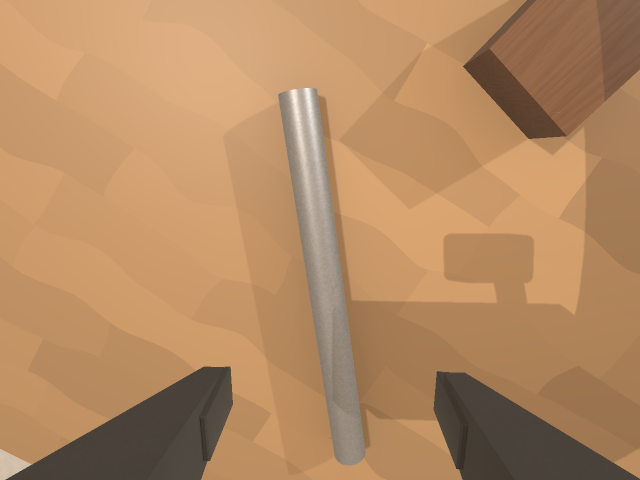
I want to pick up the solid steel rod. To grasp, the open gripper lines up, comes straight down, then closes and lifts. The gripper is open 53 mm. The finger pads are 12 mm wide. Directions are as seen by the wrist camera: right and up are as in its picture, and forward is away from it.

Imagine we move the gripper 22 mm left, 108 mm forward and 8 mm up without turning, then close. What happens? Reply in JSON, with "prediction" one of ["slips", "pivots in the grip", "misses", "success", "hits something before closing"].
{"prediction": "hits something before closing"}

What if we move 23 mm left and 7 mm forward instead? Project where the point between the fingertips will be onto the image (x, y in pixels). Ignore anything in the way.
[248, 377]

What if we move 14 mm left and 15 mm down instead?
[279, 444]

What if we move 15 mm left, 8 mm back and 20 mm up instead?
[269, 319]

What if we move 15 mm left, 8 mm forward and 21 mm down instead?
[280, 450]
